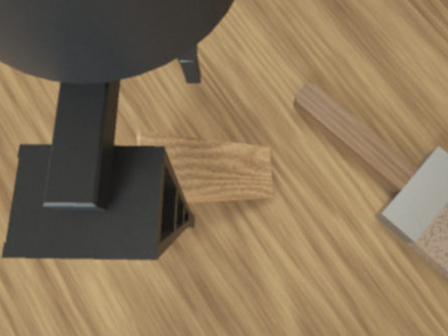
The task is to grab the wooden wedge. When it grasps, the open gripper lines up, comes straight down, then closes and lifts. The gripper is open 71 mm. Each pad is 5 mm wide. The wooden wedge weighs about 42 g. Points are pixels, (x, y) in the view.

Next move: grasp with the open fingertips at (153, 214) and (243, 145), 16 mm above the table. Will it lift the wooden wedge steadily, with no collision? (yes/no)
no
